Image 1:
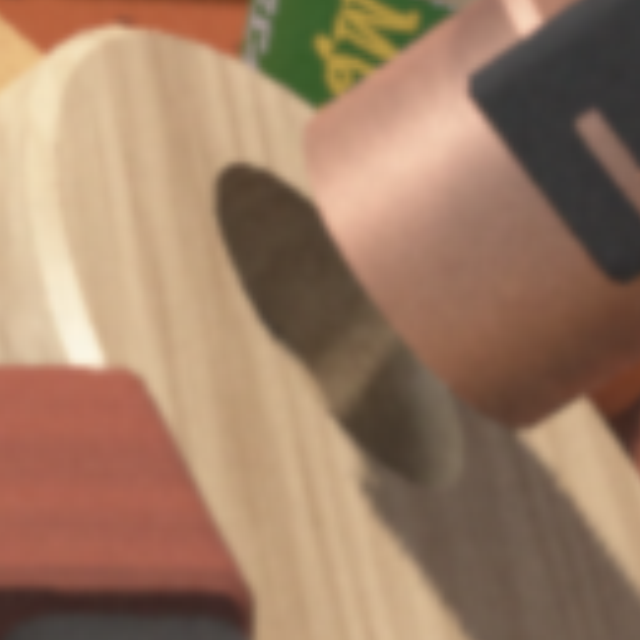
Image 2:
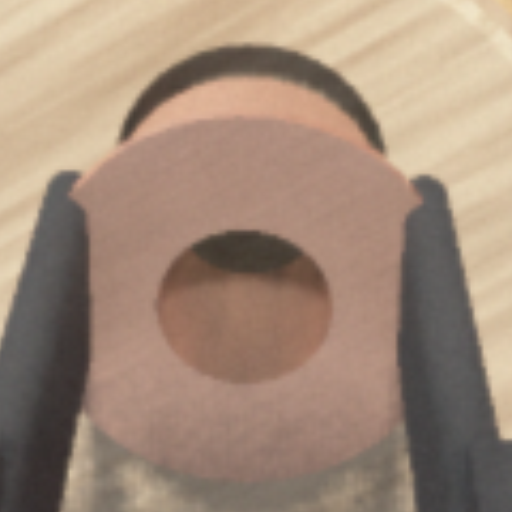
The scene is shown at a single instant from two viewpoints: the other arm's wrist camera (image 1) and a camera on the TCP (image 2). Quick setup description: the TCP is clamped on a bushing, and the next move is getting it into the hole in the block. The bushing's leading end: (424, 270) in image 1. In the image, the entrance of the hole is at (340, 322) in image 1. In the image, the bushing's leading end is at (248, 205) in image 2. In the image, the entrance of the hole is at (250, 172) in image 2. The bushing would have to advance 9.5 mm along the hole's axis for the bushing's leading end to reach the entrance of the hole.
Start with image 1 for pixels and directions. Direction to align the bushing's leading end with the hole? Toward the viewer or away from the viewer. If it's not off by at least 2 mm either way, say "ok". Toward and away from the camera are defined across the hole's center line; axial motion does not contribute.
ok
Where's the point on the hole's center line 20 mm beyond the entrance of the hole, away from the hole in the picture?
(515, 205)
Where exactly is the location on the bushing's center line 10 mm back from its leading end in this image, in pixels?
(513, 210)
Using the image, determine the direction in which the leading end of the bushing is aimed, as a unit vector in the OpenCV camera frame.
[-0.69, 0.53, 0.50]
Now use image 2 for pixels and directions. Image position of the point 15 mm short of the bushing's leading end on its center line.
(246, 259)
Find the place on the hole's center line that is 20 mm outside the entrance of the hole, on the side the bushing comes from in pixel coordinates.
(246, 240)
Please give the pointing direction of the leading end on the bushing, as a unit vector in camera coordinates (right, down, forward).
[0.03, -0.42, 0.91]
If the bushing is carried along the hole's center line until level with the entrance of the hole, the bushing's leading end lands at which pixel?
(250, 174)
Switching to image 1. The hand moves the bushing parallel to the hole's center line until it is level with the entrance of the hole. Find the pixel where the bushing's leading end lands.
(342, 325)
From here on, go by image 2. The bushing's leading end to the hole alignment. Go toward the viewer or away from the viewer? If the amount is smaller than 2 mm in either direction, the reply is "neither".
neither
